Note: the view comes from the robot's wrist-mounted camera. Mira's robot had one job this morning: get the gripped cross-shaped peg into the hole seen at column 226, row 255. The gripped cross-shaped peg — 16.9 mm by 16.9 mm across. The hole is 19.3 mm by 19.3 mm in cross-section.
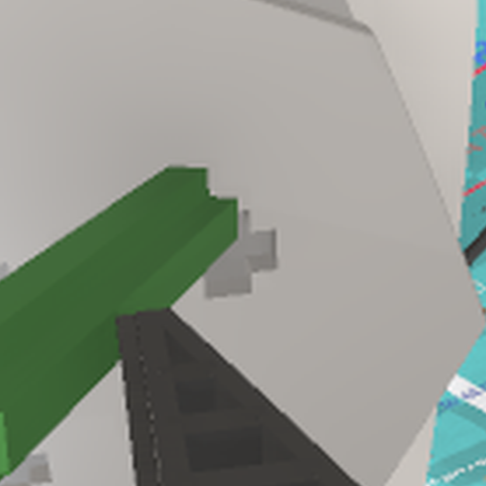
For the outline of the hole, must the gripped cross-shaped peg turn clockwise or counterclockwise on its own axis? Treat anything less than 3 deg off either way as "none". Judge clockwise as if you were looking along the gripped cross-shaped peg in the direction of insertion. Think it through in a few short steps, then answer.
Across its tip, its midline runs from (188, 166) to (191, 262)
Matched to the hole, that would run from (188, 166) to (191, 262)
So it's rolled about 0°
=> none

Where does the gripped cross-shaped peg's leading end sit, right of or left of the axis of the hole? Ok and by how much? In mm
left, 4.5 mm

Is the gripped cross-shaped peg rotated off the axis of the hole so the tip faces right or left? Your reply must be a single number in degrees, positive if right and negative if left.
20

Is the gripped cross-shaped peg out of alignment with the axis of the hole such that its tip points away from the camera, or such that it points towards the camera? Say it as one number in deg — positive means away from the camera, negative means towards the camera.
23

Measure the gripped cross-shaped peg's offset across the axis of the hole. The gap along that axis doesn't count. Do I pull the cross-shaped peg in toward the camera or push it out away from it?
Push it out away from the camera, 17.5 mm.

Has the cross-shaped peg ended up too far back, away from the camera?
No

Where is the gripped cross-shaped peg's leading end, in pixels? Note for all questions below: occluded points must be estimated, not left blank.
(190, 215)

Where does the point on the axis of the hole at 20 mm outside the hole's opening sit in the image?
(244, 320)

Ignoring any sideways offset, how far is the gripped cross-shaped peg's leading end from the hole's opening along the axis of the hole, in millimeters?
10.1 mm

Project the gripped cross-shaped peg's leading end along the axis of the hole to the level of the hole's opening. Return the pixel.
(182, 185)

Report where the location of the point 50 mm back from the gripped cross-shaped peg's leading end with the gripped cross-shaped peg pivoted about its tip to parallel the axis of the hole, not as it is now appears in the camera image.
(238, 413)

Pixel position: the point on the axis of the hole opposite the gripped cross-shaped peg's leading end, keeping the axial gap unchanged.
(235, 286)
